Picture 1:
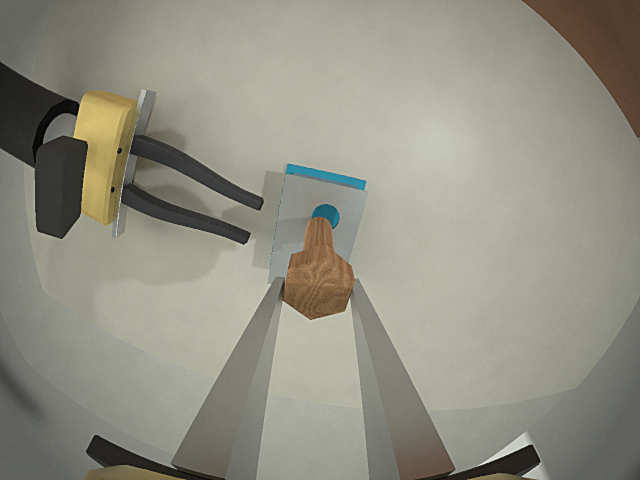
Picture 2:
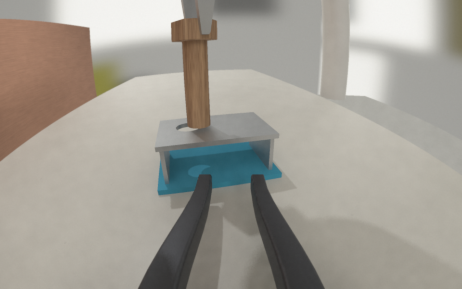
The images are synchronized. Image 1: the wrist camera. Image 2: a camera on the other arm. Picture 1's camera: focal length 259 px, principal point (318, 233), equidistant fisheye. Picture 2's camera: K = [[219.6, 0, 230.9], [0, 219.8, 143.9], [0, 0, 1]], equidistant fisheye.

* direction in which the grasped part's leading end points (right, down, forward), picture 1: [0.01, -0.36, 0.93]
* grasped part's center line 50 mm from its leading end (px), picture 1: (318, 262)
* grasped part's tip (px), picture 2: (199, 124)
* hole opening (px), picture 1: (325, 217)
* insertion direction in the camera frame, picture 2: [0.01, 0.91, 0.41]
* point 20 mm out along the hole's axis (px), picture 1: (326, 227)
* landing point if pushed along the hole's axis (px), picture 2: (199, 127)
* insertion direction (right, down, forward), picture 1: [0.01, -0.36, 0.93]
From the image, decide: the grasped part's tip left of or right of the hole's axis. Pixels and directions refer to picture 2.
right
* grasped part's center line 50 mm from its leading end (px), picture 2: (195, 58)
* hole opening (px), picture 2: (188, 126)
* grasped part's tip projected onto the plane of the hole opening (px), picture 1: (318, 228)
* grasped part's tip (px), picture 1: (318, 229)
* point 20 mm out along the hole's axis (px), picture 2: (186, 101)
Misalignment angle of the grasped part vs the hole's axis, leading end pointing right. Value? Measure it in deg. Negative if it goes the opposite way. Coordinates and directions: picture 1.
0.0
